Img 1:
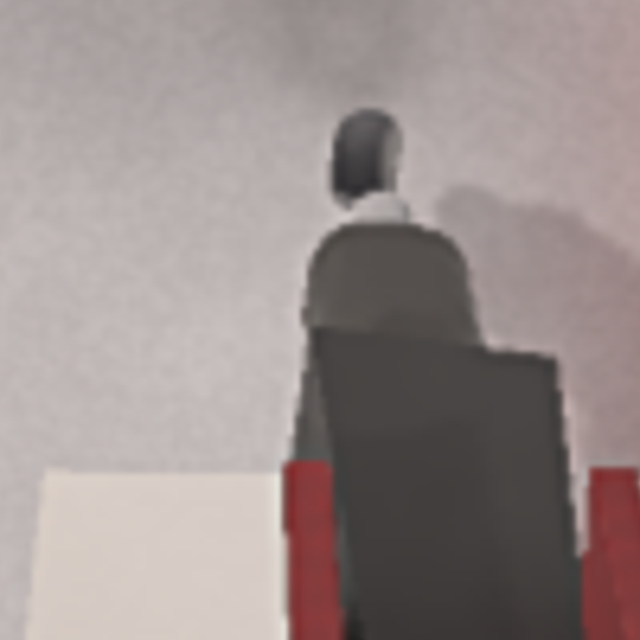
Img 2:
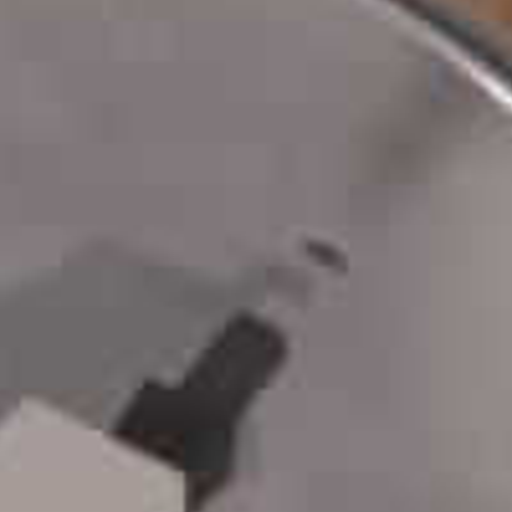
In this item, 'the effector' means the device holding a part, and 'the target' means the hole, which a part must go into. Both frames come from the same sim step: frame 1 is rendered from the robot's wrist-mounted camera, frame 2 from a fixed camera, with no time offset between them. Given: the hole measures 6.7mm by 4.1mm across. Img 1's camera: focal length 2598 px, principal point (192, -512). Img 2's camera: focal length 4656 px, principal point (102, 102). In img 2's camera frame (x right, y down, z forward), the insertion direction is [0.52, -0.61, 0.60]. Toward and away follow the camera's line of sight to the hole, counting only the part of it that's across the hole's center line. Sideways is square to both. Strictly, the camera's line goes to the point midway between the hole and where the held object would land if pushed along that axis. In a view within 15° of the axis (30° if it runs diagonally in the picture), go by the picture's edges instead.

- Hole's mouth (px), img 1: (365, 161)
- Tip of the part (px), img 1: (377, 241)
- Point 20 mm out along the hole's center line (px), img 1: (390, 325)
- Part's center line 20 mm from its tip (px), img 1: (405, 430)
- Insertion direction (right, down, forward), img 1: [0.00, -0.17, 0.99]
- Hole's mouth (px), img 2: (324, 256)
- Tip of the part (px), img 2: (284, 306)
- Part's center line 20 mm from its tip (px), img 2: (204, 407)
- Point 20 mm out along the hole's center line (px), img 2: (246, 355)
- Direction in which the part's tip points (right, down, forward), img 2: [0.52, -0.61, 0.60]
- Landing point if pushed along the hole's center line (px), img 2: (323, 256)
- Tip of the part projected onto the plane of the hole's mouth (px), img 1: (365, 162)
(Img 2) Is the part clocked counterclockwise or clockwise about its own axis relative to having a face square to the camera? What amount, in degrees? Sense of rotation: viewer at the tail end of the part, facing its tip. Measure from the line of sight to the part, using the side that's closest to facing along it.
Can't tell exactly from this view: somewhere between 13° clockwise and 30° counterclockwise. A closer look or another angle would help.
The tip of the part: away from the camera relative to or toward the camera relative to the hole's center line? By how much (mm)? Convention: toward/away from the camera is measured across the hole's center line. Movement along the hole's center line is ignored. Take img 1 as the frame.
0 mm
